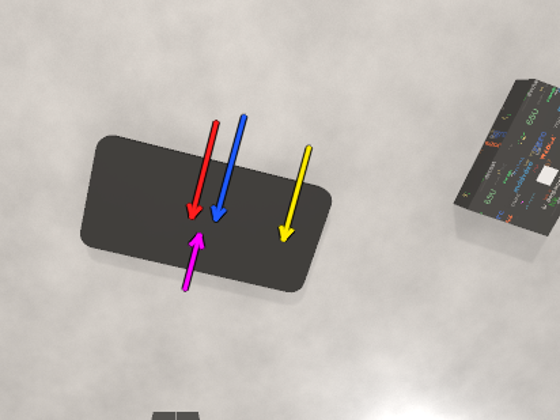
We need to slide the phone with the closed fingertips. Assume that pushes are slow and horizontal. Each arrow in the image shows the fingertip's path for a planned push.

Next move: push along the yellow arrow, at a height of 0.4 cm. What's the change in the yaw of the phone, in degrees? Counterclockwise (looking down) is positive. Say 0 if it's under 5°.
-26
